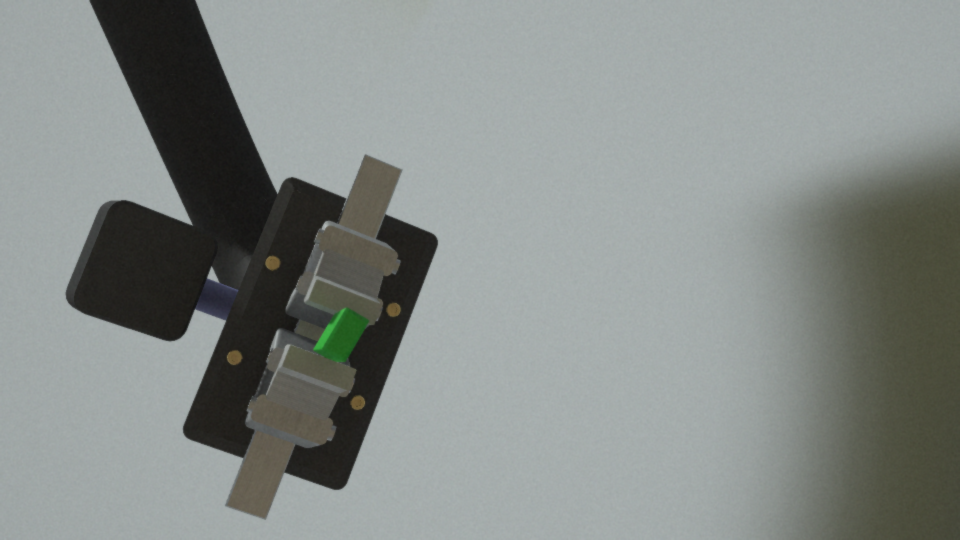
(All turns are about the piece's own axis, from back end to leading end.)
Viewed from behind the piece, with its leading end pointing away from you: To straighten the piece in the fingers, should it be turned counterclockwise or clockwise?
Clockwise

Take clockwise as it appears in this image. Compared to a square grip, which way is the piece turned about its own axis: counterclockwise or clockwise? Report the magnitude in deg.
Clockwise, 9°

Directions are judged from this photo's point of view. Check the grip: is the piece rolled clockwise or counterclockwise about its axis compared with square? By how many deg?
Clockwise, 9°
